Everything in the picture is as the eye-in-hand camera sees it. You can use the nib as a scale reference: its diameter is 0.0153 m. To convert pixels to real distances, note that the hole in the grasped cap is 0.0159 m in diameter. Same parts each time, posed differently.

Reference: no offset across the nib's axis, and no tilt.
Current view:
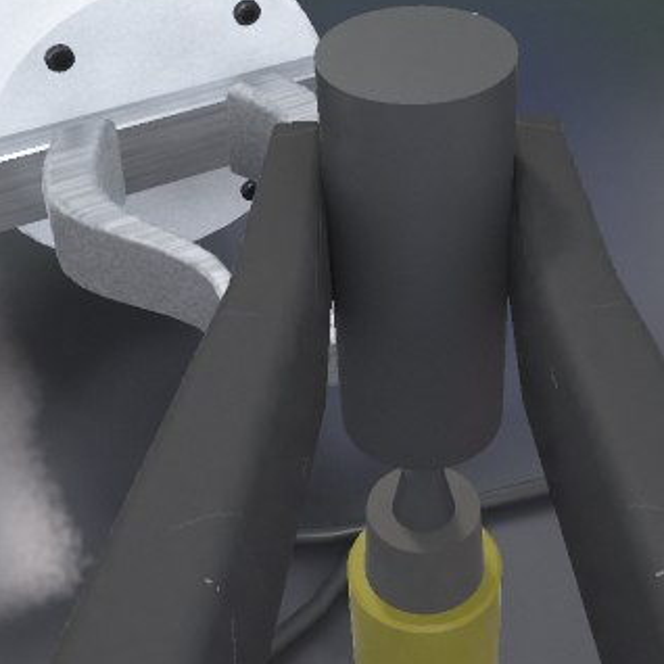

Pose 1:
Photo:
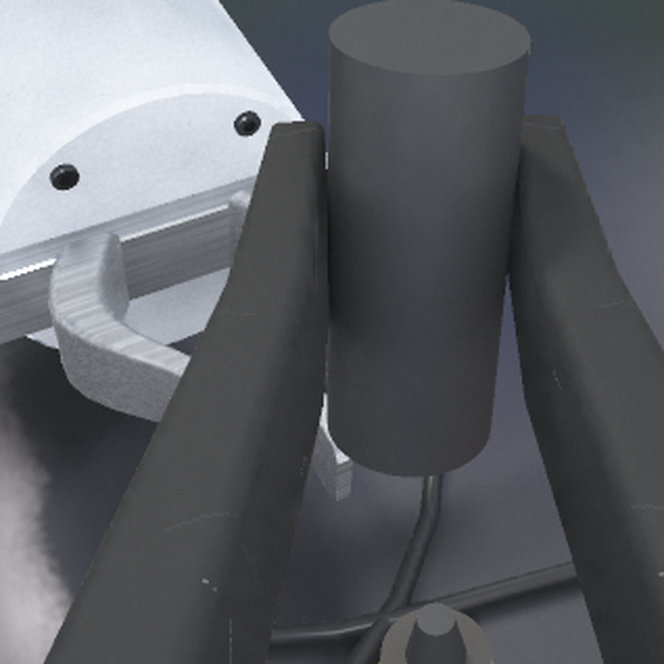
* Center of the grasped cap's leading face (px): (408, 422)

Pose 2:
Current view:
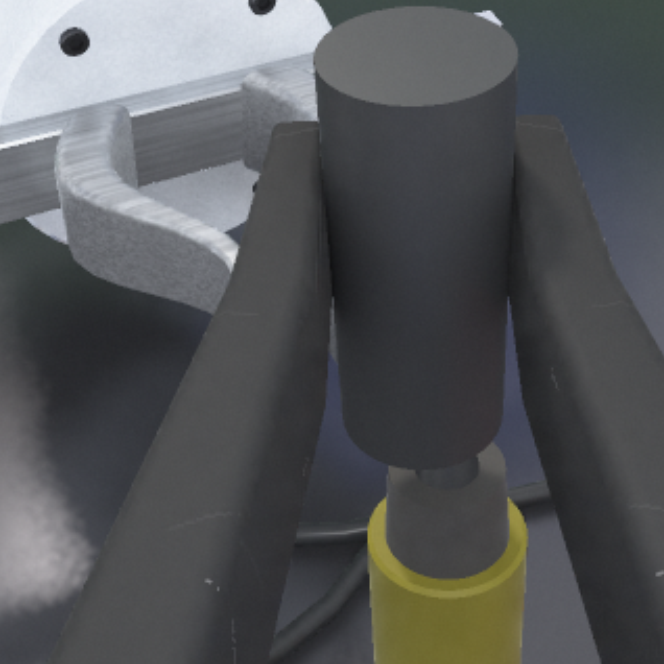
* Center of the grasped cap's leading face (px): (422, 411)

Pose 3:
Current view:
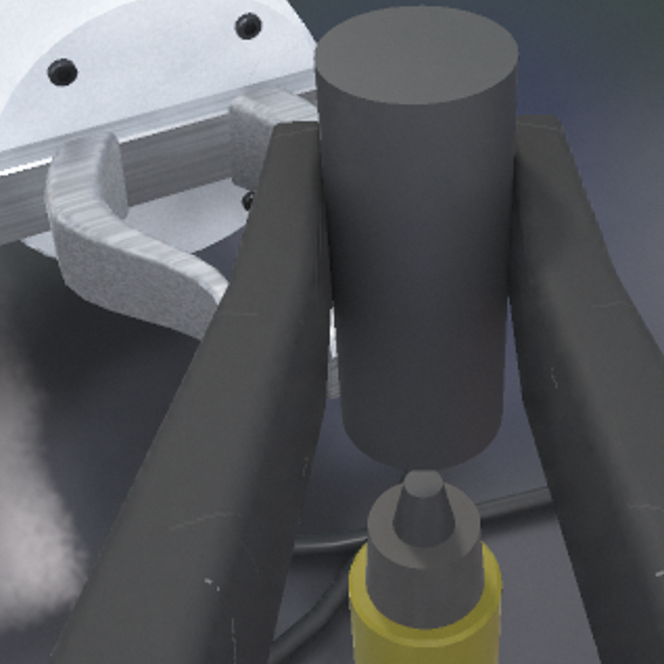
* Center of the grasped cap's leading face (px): (421, 411)

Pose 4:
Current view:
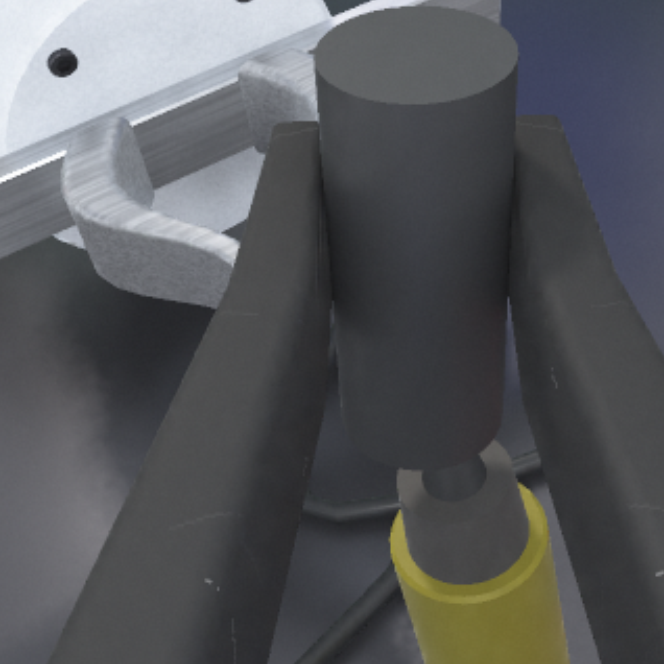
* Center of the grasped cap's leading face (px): (421, 411)

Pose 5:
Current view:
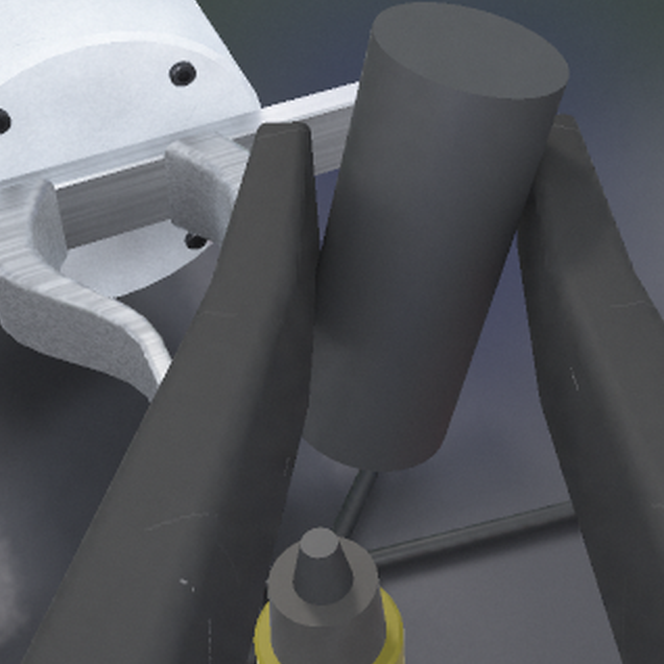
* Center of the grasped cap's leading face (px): (366, 413)

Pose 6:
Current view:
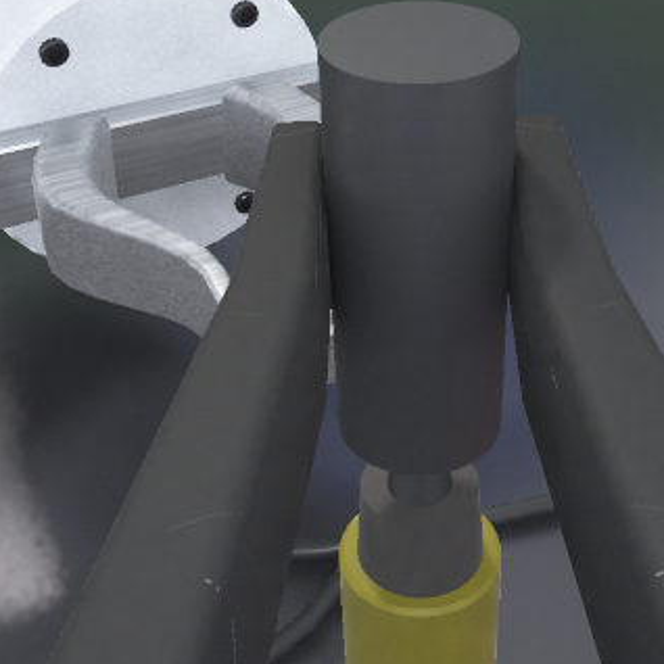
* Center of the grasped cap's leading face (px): (419, 419)
